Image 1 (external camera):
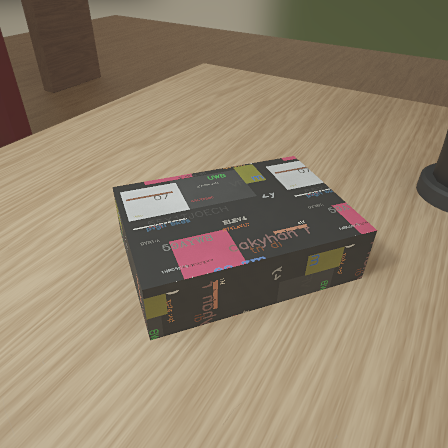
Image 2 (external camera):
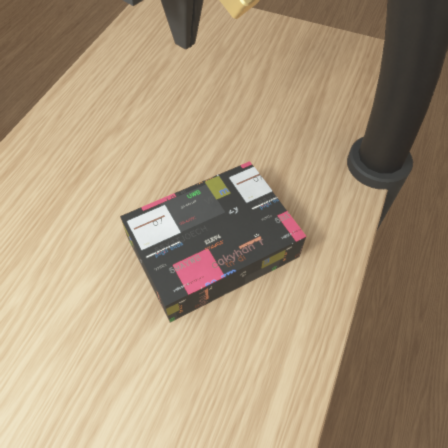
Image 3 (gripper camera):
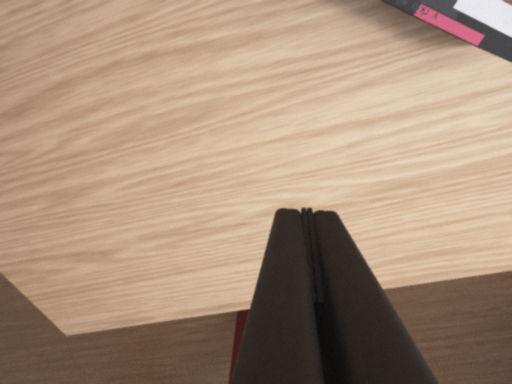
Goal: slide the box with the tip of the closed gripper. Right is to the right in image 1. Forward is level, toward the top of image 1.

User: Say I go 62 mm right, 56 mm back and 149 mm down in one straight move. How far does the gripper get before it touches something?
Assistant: All the way
